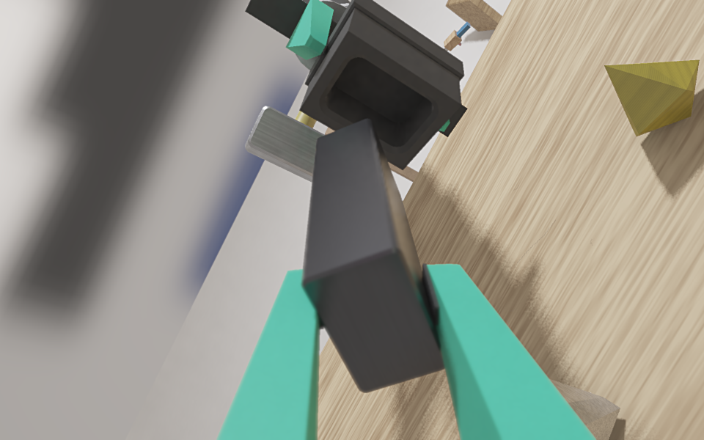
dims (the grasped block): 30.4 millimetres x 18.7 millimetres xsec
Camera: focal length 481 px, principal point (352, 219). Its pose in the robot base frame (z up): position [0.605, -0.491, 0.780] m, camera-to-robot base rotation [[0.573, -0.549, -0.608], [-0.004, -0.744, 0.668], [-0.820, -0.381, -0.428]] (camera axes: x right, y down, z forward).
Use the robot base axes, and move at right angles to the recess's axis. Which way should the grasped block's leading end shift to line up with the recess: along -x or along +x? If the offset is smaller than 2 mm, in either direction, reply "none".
+x
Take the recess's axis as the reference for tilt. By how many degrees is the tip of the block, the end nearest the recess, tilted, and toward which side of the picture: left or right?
6° to the left
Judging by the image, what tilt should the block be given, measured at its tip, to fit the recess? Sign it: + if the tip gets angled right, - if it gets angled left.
6°
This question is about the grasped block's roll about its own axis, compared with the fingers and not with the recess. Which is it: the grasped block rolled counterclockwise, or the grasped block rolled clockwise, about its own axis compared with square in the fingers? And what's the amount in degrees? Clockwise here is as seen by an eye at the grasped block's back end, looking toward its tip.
21° counterclockwise
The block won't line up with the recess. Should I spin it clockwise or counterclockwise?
Spin it 36° counterclockwise.
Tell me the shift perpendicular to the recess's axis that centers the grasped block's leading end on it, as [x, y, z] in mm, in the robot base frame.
[3.8, -0.2, -1.2]
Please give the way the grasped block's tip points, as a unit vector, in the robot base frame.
[-0.29, 0.94, -0.17]
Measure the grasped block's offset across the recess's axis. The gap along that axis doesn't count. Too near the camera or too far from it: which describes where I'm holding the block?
Too far from it.
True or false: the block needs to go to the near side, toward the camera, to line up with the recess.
True
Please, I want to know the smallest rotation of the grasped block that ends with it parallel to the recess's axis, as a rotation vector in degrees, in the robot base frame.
[2, -2, -17]
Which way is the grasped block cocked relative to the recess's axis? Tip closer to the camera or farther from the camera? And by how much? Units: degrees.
16° farther
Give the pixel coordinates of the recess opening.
(378, 107)
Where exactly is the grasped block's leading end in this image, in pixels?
(359, 169)
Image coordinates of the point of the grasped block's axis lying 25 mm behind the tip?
(364, 203)
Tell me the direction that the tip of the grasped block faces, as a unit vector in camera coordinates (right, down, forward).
[-0.03, -0.47, 0.88]
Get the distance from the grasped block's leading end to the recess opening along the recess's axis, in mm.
35
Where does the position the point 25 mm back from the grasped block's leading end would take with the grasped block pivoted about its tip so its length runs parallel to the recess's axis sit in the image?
(351, 222)
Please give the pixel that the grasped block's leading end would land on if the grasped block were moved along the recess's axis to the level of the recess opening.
(369, 112)
